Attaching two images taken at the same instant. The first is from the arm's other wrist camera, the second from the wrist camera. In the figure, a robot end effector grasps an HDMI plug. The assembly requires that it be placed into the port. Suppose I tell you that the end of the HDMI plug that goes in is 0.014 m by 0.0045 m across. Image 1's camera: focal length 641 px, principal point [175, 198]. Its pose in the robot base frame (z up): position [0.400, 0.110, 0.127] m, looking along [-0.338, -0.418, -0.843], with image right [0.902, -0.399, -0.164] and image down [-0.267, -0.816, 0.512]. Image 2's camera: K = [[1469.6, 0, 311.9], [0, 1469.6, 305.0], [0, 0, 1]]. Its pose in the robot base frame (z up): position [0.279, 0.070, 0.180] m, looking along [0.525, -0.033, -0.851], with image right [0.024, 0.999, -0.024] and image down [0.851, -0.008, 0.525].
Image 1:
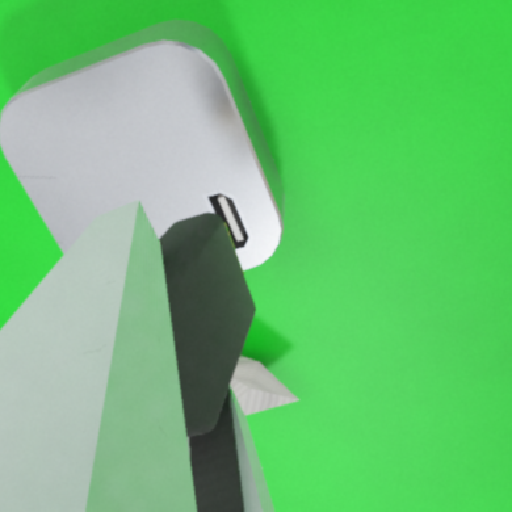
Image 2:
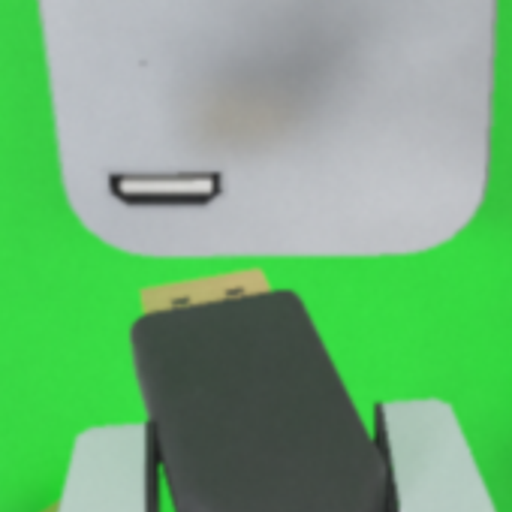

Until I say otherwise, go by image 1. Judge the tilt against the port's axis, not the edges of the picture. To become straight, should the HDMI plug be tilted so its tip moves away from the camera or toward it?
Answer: It should be tilted so its tip moves toward the camera.
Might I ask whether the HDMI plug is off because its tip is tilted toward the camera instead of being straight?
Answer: No
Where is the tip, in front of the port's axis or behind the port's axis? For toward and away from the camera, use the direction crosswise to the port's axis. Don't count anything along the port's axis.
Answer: In front
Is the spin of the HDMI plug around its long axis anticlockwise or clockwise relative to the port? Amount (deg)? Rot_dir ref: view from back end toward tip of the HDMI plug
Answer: 1.3° anticlockwise
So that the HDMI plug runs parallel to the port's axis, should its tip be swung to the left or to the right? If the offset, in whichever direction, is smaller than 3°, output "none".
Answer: Left
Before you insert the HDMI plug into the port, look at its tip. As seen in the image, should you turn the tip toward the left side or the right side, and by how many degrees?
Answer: The left side, 7.8 degrees
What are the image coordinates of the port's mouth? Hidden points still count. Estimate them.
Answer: [230, 221]
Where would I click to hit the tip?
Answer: [223, 251]
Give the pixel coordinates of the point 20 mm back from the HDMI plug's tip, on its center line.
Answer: [196, 297]
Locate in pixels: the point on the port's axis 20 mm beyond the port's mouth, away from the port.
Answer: [220, 280]
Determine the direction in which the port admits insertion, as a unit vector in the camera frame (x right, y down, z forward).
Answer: [0.16, -0.51, 0.84]
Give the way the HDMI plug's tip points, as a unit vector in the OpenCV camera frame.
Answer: [0.27, -0.26, 0.93]
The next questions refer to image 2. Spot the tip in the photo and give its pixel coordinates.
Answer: [202, 294]
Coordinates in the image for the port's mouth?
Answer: [165, 189]
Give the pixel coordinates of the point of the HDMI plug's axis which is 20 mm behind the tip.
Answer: [239, 390]
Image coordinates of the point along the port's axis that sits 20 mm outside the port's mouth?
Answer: [146, 269]
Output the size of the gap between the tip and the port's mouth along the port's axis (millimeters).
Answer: 20.6
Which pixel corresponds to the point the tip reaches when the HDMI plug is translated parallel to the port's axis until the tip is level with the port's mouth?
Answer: [216, 210]
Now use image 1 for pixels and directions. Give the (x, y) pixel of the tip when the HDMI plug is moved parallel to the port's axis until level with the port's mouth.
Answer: [233, 192]
